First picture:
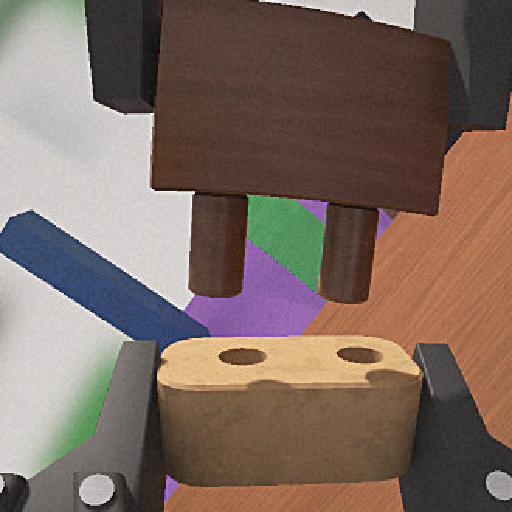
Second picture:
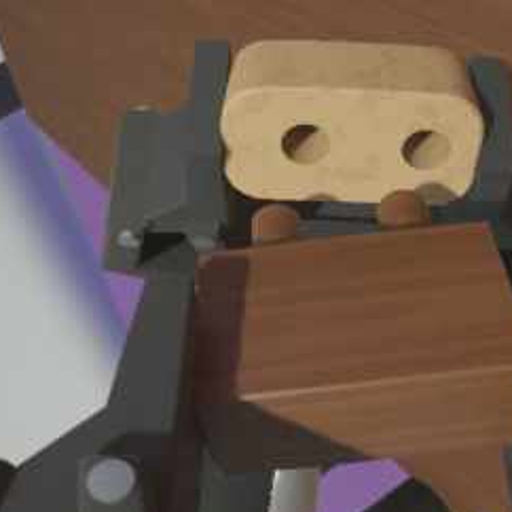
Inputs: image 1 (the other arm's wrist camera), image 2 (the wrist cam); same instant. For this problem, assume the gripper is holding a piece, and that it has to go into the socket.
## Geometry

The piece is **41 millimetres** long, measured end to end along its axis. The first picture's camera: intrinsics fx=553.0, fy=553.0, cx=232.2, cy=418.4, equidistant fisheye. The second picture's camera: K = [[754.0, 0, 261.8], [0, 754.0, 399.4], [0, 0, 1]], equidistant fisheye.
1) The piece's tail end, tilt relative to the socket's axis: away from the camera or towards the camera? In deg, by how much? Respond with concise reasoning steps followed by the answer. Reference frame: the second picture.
If it were straight, the piece would be seen about 40° from end-on
It's seen about 38° from end-on
Its tail end leans 40 - 38 = 2° towards the camera, so its leading end points away from the camera
=> Towards, 2°
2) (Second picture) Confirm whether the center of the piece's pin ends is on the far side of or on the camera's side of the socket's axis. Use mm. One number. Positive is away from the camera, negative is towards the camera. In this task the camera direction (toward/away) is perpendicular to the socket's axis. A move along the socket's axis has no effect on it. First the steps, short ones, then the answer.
The second picture: leading end at (338, 214), socket at (366, 147)
The first picture: leading end at (280, 295), socket at (302, 355)
Let g be the gap along the axis, d the offset away from the second picture's camera, and s the offset to the right in the second picture
s ≈ -4.8 mm
In the second picture it looks 10.3 mm out along the axis: 0.57 g + 0.82 d + 0.03 s = 10.3
In the first picture it looks 8.7 mm out along the axis: 0.94 g - 0.33 d + 0.08 s = 8.7
Solving: g = 11.4 mm, d = 4.8 mm
=> +4.8
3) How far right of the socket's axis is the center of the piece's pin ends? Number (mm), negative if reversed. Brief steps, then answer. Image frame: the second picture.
Leading end at (338, 214), socket at (366, 147)
Gap along the axis ≈ 11.4 mm
Pushed straight in, it lands at (338, 171)
Its miss has a component of 29.3 px left
Scale that way ≈ 6.09 px/mm
Offset = 29.3 / 6.09 = 4.8 mm
=> -4.8
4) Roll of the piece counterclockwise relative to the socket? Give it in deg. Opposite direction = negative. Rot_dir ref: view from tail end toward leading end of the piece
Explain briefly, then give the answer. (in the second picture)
Across its leading end, its midline runs from (252, 225) to (425, 205)
Matched to the socket, that would run from (251, 216) to (424, 214)
So it's rolled about 8° counterclockwise
=> +8
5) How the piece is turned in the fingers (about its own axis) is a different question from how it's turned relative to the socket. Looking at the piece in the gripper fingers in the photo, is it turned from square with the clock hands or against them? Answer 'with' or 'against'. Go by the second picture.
against
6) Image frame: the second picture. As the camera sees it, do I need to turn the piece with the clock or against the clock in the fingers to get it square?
with
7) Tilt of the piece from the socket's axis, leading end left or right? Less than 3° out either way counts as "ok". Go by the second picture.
Left
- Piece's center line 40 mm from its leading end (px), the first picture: (302, 28)
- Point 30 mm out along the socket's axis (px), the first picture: (306, 169)
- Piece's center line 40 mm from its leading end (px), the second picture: (367, 420)
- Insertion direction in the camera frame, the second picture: [0.06, -0.80, 0.59]
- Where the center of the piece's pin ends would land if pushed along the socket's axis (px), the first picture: (279, 367)
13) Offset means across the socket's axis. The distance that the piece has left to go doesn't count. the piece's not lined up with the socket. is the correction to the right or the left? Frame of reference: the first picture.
to the right
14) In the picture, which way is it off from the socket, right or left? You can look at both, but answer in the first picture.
left
